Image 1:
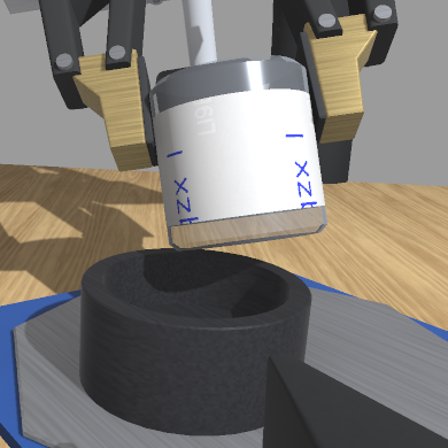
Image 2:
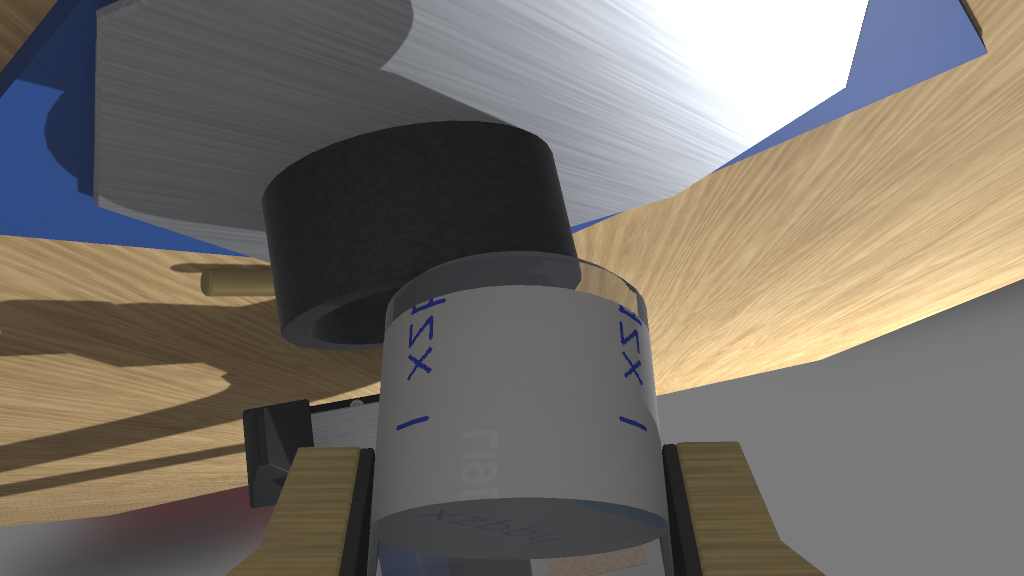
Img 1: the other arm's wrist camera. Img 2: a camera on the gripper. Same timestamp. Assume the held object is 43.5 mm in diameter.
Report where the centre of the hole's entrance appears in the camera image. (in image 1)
(195, 280)
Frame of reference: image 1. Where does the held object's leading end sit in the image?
(247, 241)
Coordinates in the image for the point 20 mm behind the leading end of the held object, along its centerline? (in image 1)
(238, 169)
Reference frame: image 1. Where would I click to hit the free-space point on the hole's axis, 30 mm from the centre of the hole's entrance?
(204, 163)
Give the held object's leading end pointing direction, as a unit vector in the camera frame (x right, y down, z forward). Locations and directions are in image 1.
[0.13, 0.99, -0.03]
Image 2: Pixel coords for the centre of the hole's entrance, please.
(435, 311)
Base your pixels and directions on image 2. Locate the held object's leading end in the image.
(516, 311)
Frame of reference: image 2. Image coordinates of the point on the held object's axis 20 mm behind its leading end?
(517, 424)
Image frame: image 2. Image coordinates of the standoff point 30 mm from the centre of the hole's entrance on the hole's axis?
(466, 469)
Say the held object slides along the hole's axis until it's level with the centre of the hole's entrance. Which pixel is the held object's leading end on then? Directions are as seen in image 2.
(508, 274)
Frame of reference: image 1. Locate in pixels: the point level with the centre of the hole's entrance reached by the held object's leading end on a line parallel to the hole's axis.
(245, 263)
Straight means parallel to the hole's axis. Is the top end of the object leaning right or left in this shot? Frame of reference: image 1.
Left.
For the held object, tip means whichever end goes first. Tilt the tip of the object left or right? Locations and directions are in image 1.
Left
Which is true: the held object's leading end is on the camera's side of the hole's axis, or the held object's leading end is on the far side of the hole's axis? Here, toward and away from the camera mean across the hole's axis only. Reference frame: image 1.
Far side
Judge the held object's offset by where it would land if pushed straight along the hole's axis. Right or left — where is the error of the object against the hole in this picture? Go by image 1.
Right
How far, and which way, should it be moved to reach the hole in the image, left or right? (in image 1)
13 mm left
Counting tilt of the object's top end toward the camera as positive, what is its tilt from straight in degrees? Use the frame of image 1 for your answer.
-14°
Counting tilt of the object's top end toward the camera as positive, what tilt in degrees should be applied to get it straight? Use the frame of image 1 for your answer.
14°
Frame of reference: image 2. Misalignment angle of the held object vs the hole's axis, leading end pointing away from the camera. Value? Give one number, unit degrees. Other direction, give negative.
+15
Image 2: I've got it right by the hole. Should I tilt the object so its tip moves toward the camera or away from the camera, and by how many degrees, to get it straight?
Tip toward the camera, 15°
